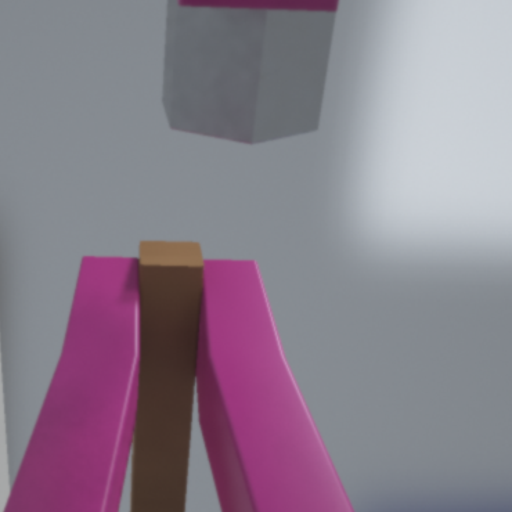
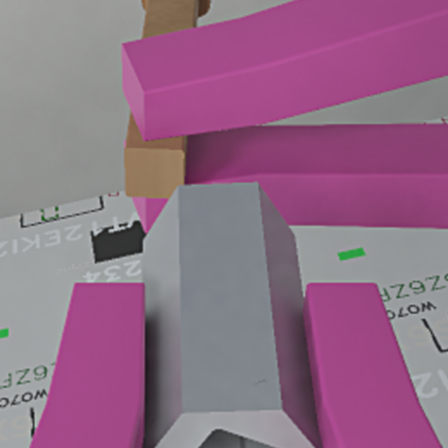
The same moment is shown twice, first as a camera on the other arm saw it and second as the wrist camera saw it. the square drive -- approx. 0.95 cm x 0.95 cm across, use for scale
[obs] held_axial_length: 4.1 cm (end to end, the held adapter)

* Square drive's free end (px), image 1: (170, 253)
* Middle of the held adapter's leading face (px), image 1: (236, 117)
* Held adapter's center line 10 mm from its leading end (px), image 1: (245, 36)
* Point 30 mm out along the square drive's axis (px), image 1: (182, 49)
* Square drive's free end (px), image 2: (154, 173)
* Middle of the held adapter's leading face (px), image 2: (218, 236)
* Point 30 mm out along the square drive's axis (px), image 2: (139, 299)
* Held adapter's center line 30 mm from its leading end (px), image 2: (228, 394)
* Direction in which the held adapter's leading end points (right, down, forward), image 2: [-0.01, -0.73, 0.68]
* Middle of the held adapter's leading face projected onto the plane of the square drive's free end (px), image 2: (222, 140)
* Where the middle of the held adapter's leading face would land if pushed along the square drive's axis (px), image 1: (222, 283)
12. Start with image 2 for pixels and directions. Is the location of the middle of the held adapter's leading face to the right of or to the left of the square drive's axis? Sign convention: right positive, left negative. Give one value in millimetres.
10.4
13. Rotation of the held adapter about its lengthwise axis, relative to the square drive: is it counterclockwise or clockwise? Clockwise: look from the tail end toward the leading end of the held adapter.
Clockwise
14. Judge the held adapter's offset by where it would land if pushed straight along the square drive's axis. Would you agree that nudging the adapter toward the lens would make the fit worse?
Yes
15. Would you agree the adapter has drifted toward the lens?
Yes
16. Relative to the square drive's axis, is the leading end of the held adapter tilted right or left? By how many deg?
Left, 4 degrees
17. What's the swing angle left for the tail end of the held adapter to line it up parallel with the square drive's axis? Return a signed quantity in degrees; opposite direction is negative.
4
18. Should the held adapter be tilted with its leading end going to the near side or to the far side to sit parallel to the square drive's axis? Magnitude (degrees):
0 degrees
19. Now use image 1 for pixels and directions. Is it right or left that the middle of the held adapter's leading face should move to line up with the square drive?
Left
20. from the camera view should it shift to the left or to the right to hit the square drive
to the left
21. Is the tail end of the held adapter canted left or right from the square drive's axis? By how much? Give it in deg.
Right, 1 degree
